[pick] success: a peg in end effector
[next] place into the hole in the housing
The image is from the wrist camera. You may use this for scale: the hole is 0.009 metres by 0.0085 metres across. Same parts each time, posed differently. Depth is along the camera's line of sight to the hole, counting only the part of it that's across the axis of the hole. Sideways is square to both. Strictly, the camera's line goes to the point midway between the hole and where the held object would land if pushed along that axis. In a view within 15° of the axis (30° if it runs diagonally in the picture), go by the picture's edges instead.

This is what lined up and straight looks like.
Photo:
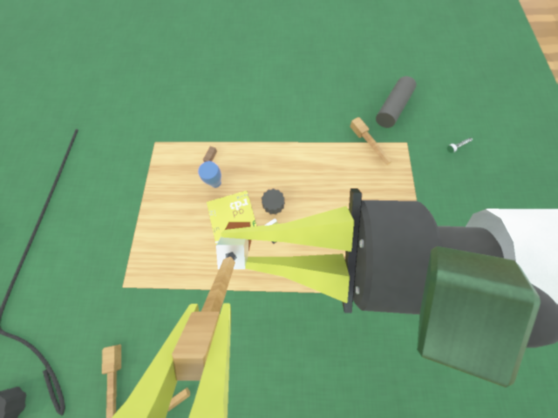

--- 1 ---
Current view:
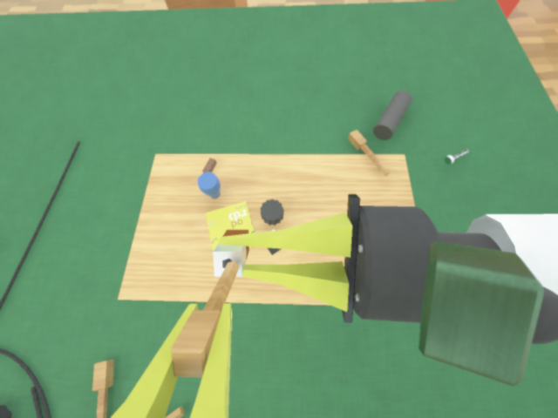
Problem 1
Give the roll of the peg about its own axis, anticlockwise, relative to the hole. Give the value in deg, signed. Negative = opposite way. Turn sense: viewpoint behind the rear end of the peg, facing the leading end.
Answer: 0.0
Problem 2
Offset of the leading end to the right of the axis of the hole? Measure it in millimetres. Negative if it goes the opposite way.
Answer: +4.0
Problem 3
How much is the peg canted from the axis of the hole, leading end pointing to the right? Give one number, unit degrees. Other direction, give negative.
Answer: +2.1
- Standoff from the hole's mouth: 3.1 mm

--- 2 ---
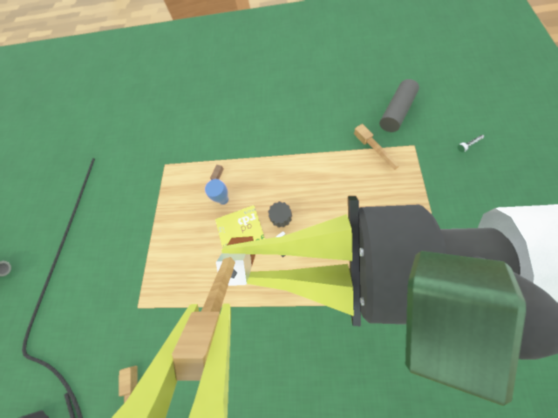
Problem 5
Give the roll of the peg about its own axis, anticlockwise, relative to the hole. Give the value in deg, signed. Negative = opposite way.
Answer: -4.7
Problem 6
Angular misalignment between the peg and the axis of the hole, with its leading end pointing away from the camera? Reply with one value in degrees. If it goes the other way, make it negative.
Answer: -1.2
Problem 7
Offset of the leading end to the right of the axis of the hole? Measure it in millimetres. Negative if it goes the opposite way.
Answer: -4.8
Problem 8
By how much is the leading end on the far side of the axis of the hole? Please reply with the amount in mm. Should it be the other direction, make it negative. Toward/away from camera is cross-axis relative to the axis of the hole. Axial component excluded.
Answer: -8.9
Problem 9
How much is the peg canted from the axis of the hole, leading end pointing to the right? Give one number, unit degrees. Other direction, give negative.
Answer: -3.8
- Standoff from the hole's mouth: 3.8 mm
